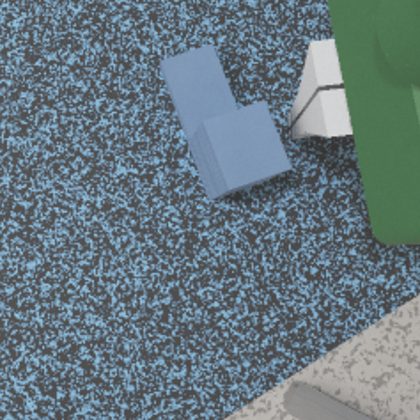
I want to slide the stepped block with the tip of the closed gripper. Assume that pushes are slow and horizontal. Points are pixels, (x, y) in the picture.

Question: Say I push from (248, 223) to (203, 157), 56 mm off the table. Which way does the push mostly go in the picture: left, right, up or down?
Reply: up

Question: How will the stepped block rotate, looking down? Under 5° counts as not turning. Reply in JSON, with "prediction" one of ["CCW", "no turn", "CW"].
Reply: {"prediction": "CW"}
